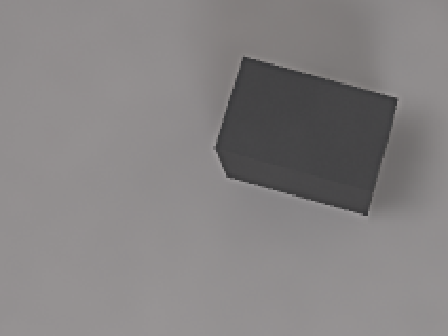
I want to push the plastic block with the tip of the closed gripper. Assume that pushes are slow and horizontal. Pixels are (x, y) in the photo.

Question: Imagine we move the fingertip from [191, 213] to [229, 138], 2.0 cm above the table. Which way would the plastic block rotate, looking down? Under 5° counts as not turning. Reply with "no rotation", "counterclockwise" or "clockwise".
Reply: clockwise
